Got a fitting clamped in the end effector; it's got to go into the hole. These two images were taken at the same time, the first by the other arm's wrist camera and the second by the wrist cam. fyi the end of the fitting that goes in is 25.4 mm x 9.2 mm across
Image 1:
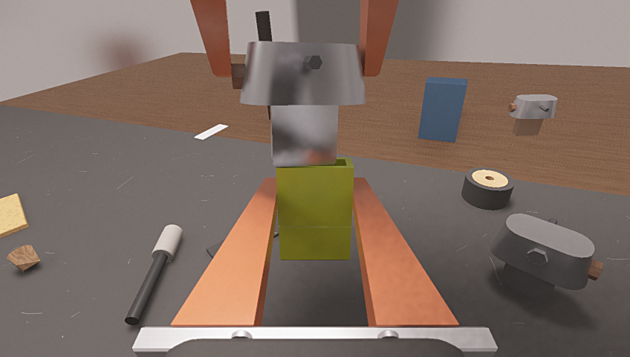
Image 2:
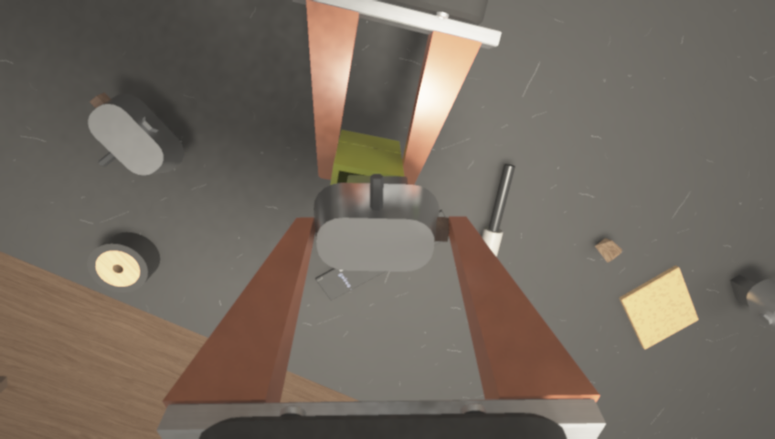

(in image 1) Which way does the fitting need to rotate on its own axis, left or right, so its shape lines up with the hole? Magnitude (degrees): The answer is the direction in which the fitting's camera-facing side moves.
Left, 11°

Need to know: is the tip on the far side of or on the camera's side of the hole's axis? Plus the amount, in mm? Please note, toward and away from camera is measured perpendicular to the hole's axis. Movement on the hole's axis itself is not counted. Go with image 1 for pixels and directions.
Camera's side, 1 mm

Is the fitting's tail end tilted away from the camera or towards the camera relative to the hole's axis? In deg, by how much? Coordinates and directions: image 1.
Away, 1°

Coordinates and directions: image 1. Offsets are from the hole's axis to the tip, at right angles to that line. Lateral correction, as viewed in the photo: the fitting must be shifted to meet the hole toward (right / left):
Right

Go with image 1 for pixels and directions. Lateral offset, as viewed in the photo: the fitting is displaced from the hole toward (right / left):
Left

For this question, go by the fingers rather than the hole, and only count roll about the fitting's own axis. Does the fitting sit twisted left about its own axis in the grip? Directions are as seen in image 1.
Yes
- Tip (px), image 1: [303, 162]
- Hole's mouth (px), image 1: [314, 162]
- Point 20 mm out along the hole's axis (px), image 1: [314, 114]
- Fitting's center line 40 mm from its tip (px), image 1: [303, 58]
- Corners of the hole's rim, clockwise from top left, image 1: [285, 159], [344, 159], [346, 166], [283, 166]
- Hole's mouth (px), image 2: [366, 185]
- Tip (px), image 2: [377, 184]
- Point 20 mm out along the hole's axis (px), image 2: [365, 208]
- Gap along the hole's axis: 0 mm
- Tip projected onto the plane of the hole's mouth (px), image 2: [377, 184]
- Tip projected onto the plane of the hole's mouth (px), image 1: [303, 163]

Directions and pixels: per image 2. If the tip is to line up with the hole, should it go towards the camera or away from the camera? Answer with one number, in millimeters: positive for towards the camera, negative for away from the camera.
-1

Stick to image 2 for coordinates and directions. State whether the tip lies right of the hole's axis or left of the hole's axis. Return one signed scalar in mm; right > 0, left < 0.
5

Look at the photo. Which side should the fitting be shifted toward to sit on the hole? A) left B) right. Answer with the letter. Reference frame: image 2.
A
